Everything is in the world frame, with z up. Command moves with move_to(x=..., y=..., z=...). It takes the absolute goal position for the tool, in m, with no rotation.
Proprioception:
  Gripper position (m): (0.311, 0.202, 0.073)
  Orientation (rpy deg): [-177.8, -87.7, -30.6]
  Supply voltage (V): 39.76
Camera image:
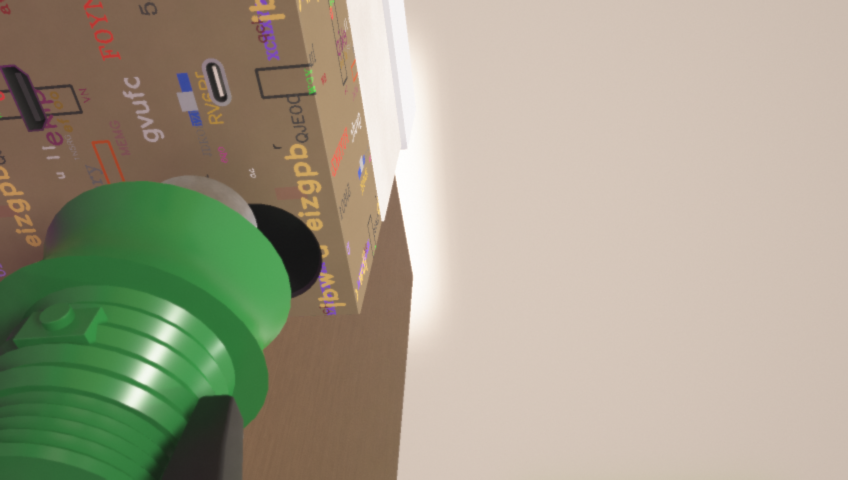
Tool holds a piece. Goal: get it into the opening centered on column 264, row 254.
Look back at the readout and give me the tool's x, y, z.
(0.311, 0.202, 0.073)
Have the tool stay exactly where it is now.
move_to(x=0.311, y=0.202, z=0.073)
